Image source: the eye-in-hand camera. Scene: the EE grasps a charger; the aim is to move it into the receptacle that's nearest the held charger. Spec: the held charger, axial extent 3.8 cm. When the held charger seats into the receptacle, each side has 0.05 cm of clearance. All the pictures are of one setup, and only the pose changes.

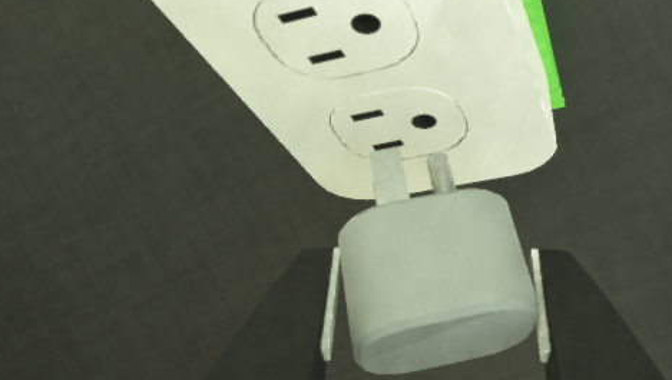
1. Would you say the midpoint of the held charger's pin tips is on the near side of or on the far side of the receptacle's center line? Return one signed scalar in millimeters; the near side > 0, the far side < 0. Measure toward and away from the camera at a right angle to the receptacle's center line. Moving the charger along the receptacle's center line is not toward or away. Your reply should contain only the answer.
2.3
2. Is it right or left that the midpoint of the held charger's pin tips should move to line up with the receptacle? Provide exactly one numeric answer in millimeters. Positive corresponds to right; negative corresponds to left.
-2.3
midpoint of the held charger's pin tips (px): (409, 161)
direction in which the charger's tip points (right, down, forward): [-0.20, -0.76, 0.62]
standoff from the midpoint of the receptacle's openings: 10.5 mm

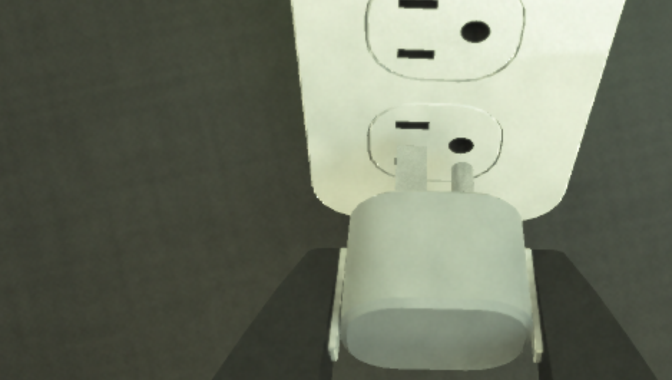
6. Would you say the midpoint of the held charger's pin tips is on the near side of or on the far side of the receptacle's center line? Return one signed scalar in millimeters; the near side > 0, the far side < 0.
0.2
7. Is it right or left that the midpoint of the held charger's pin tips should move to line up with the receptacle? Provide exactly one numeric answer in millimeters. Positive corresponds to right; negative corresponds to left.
0.0
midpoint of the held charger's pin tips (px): (434, 166)
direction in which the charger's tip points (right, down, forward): [0.00, -0.70, 0.72]
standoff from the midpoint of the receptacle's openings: 6.0 mm

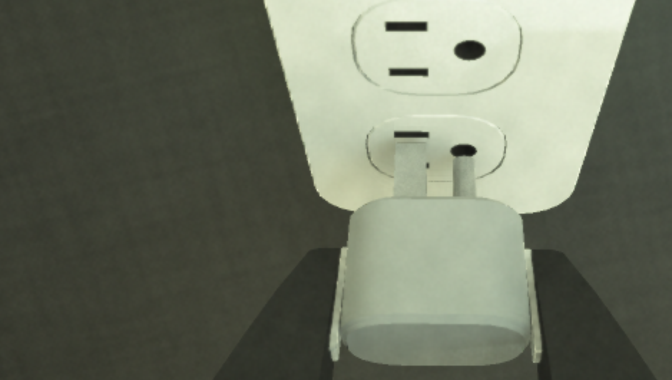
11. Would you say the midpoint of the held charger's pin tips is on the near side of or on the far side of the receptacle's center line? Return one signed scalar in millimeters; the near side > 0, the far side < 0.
0.0
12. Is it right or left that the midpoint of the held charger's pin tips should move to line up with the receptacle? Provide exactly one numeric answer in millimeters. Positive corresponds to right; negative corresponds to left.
0.0
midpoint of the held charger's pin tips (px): (436, 159)
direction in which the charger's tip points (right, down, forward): [0.01, -0.78, 0.62]
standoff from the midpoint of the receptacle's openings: 2.1 mm

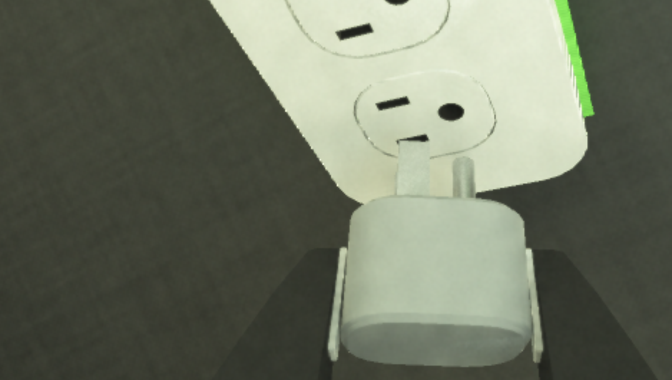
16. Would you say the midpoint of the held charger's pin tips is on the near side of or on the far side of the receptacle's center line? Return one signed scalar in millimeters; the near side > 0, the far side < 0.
-3.8
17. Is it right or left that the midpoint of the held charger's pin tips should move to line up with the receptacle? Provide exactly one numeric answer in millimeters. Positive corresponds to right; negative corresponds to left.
-2.4
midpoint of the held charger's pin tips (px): (436, 159)
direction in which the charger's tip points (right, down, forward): [0.01, -0.78, 0.62]
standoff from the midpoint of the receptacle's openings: 8.4 mm

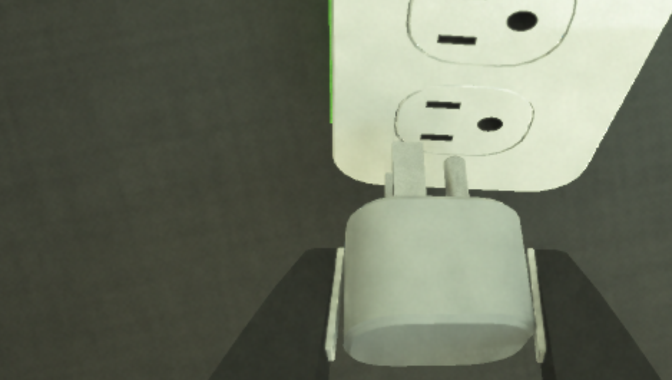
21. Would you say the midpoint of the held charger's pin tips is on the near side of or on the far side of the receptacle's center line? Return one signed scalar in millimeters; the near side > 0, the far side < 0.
-1.5
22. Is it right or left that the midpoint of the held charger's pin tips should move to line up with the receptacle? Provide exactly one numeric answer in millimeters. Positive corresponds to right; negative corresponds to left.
8.0
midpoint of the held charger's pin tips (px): (427, 159)
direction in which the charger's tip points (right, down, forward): [-0.06, -0.78, 0.62]
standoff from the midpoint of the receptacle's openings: 8.0 mm

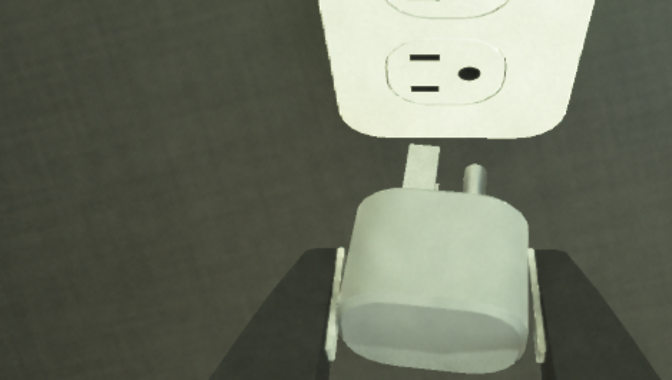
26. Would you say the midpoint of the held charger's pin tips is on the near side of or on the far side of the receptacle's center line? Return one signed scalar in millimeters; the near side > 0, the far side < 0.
5.6
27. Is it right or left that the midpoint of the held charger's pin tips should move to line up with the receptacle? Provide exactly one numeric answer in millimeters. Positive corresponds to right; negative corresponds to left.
-0.5
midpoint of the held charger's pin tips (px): (448, 167)
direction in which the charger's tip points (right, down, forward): [0.11, -0.69, 0.72]
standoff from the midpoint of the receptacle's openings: 29.7 mm

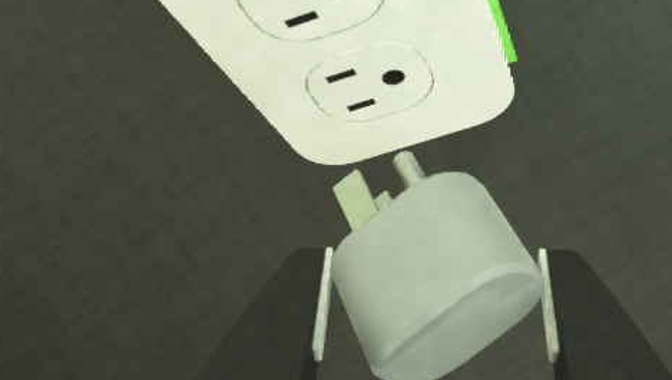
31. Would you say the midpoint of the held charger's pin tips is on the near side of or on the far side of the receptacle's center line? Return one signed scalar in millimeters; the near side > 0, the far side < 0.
3.7
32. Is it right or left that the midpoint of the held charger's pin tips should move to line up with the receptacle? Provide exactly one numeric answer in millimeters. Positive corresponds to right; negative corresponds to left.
0.2
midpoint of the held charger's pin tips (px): (380, 174)
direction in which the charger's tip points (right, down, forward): [-0.44, -0.62, 0.65]
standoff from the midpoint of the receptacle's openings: 27.8 mm

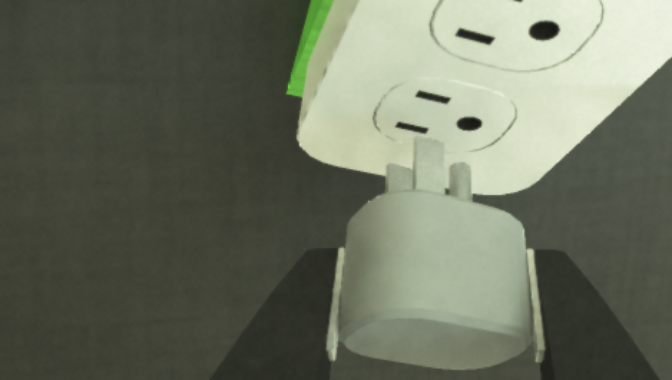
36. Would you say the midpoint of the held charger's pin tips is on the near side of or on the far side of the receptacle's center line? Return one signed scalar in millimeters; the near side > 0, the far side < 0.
-3.1
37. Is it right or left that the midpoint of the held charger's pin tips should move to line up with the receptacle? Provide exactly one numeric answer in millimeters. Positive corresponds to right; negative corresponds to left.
1.7
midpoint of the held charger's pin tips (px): (436, 159)
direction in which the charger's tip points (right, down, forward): [0.01, -0.78, 0.62]
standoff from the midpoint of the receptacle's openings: 8.4 mm
